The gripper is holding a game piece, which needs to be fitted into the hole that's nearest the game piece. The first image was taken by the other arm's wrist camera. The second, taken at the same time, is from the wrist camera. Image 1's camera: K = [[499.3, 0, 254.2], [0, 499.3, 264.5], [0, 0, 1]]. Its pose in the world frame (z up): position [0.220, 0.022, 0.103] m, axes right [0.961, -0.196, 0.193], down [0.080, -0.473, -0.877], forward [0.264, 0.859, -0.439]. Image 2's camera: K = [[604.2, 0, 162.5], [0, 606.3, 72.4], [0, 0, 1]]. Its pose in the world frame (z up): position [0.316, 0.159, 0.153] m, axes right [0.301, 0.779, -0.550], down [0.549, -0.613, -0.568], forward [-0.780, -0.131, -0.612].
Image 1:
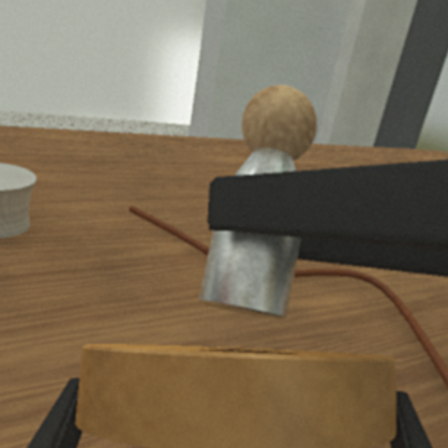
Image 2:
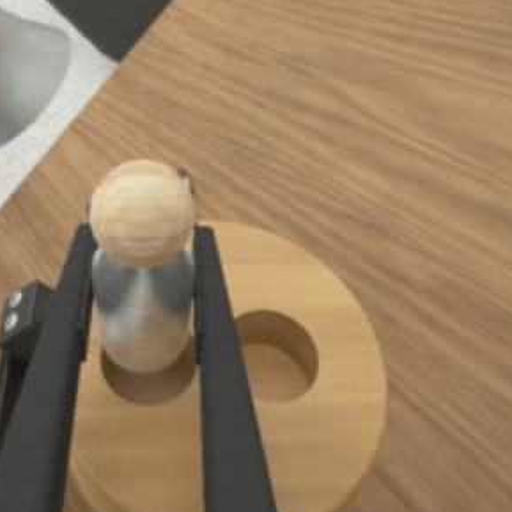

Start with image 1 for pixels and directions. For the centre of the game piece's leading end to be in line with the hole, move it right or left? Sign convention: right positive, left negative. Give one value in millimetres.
1.5

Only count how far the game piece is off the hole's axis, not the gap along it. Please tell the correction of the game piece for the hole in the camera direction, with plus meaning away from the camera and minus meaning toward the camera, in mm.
+1.0 mm

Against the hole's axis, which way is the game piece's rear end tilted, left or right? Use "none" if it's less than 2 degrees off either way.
Right

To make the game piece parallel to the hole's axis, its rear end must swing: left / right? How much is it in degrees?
Left, 8.8 degrees
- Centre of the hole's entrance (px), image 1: (247, 351)
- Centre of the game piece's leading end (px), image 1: (242, 311)
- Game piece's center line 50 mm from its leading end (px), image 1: (285, 91)
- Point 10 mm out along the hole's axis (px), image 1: (249, 303)
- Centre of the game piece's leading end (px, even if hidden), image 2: (144, 326)
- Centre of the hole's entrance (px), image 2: (149, 355)
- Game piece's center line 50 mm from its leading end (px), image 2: (141, 182)
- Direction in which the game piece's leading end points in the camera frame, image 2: [-0.01, 0.72, 0.69]
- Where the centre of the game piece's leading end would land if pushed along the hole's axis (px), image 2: (144, 349)
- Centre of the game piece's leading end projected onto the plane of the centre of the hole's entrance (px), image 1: (240, 351)
